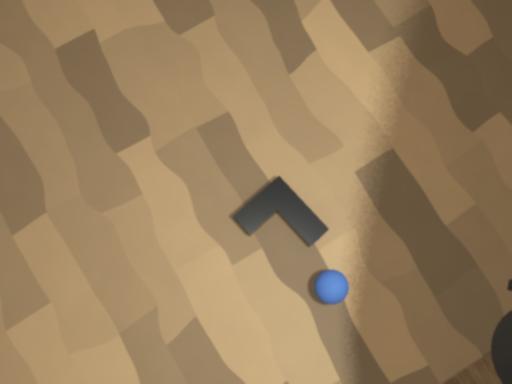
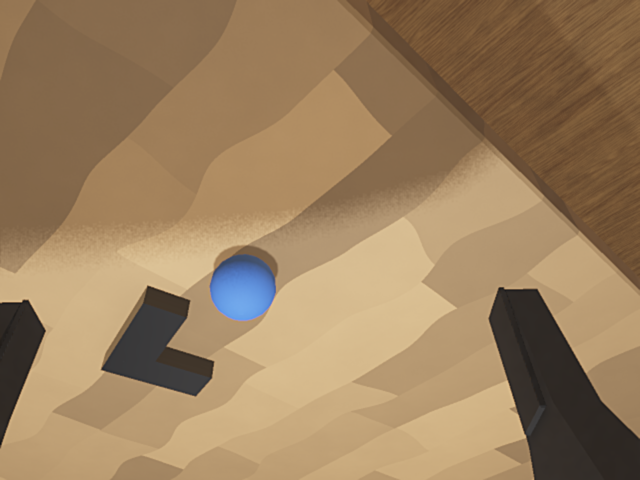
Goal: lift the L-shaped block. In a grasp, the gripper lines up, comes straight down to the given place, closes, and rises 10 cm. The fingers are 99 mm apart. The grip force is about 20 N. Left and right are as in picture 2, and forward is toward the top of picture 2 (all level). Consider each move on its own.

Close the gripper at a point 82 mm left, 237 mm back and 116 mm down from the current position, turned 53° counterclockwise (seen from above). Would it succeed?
No

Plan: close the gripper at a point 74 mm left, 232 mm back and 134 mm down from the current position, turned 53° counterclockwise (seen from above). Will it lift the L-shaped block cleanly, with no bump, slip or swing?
Yes.

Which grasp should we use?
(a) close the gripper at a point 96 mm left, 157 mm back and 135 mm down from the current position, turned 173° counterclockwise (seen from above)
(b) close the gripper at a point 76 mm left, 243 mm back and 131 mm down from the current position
(a)

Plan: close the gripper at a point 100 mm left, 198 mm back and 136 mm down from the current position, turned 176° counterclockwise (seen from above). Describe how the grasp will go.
It's held firmly, and lifts cleanly.

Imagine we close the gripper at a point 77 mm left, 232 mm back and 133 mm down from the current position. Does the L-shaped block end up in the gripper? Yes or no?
No

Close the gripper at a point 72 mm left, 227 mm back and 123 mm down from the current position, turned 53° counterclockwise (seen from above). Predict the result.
The fingers miss it, and close on air.

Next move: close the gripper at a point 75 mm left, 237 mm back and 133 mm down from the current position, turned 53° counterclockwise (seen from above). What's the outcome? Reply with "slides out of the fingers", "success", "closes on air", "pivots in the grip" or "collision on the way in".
success

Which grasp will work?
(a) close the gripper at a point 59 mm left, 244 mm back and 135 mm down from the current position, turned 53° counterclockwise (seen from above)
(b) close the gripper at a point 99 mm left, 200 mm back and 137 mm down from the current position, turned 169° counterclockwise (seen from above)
(b)

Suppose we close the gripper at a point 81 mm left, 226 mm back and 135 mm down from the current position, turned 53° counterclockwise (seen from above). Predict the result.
It's held firmly, and lifts cleanly.

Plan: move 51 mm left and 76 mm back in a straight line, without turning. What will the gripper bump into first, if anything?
Nothing
